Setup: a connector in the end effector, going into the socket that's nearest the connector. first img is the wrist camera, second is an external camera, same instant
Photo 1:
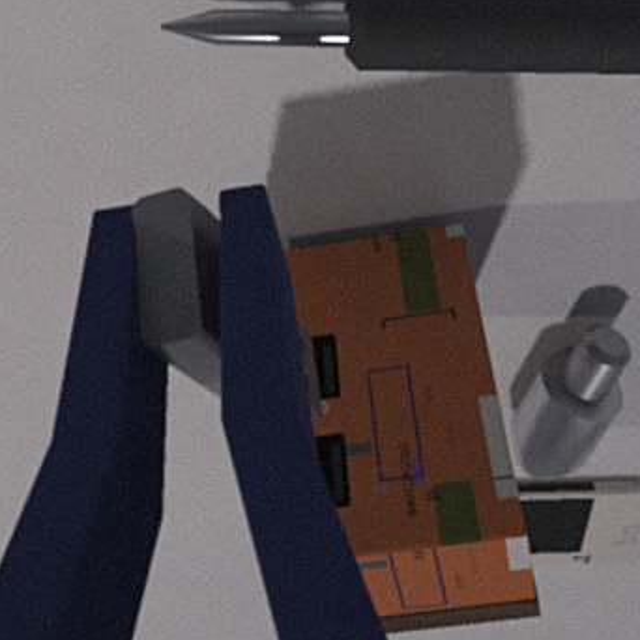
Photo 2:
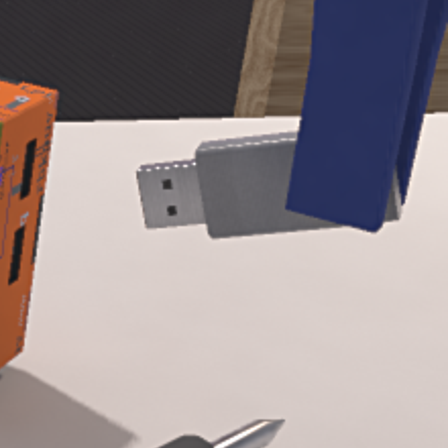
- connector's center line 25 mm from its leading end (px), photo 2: (273, 183)
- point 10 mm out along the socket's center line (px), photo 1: (319, 432)
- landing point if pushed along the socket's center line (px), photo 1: (331, 475)
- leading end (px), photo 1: (301, 377)
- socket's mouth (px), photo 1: (331, 470)
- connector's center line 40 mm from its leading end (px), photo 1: (189, 284)
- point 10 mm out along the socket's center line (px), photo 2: (73, 182)
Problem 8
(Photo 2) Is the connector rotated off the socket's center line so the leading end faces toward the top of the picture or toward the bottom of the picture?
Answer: down
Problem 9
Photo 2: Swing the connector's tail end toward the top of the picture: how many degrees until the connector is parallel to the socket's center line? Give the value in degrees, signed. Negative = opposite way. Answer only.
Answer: -21
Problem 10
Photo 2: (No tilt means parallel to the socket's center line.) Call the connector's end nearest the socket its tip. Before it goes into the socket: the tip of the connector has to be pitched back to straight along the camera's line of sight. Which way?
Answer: Away from the lens
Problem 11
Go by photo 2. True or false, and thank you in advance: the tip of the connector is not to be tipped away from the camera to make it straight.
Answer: False
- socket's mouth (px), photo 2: (28, 169)
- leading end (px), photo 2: (143, 197)
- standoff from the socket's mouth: 25 mm
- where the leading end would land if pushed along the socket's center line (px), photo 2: (28, 165)
